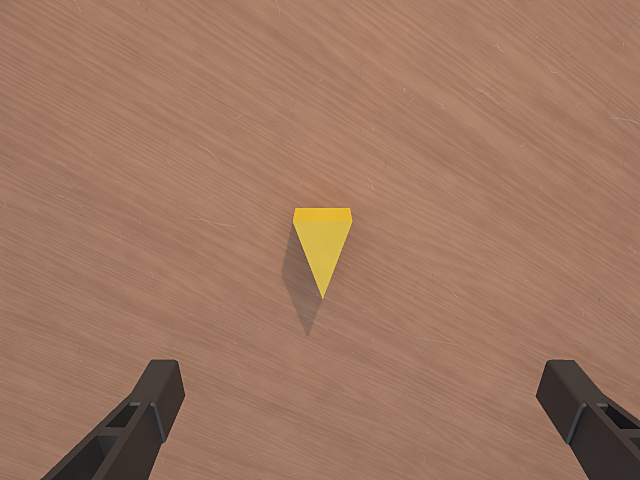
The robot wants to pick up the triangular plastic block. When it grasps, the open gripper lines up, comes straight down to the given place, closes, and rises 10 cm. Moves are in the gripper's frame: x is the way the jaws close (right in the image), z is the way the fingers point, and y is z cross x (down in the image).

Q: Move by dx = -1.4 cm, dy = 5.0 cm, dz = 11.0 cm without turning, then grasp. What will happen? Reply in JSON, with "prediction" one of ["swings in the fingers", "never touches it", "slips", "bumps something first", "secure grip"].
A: {"prediction": "never touches it"}

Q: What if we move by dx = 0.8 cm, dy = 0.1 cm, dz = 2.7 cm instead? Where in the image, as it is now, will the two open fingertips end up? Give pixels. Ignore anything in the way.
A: (230, 324) and (521, 323)

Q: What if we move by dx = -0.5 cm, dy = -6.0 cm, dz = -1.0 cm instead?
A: (96, 196) and (612, 193)

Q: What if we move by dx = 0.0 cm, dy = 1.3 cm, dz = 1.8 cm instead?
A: (206, 367) and (503, 367)

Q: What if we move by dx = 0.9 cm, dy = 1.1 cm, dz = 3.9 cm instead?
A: (243, 325) and (506, 325)

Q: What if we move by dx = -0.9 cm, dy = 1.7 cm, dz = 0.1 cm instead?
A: (162, 416) and (496, 417)

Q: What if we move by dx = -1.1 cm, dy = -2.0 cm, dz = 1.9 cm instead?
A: (160, 287) and (489, 287)
